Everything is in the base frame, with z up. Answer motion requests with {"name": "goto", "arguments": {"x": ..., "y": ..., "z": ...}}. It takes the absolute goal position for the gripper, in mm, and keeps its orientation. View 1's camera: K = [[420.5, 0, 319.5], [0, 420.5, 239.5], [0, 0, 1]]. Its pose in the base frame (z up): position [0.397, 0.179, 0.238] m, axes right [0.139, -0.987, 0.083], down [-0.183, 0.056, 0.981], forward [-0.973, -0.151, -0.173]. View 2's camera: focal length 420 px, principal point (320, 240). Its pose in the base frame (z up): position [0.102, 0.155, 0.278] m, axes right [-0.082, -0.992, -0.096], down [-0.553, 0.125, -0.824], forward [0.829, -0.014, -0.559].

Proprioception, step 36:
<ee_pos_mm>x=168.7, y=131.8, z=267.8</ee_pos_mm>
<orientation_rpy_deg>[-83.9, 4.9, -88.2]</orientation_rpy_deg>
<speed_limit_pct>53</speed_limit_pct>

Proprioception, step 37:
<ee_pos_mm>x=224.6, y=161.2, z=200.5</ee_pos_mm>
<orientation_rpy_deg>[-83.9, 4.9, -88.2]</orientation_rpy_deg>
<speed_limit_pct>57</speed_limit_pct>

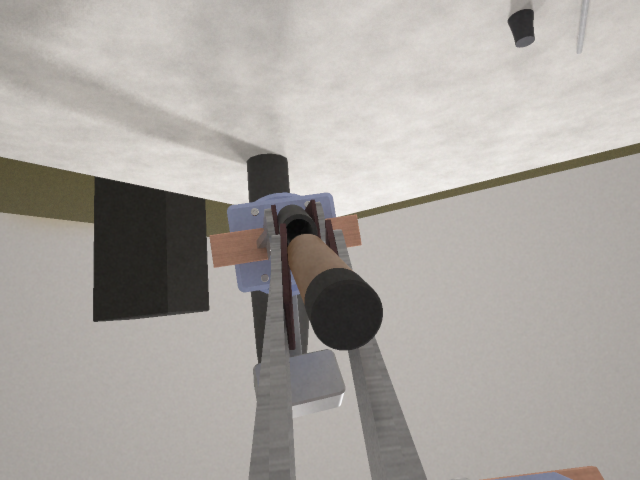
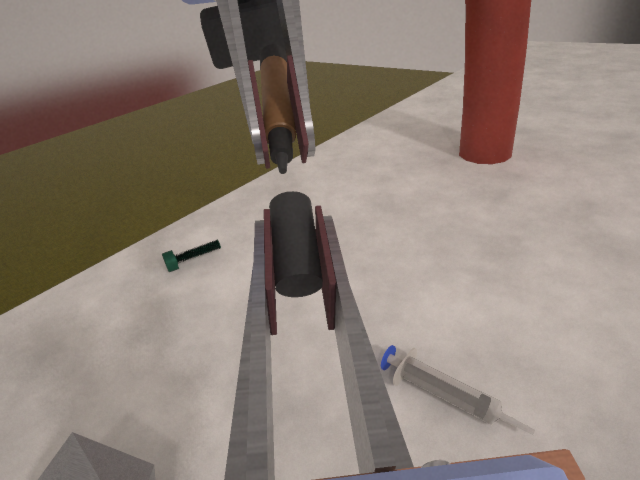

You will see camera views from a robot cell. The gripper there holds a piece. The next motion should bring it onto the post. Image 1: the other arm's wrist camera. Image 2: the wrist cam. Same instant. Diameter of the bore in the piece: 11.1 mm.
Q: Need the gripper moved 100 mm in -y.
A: {"name": "goto", "arguments": {"x": 224.6, "y": 61.2, "z": 200.5}}
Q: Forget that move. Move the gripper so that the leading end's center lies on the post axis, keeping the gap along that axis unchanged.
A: {"name": "goto", "arguments": {"x": 224.1, "y": 162.7, "z": 202.0}}
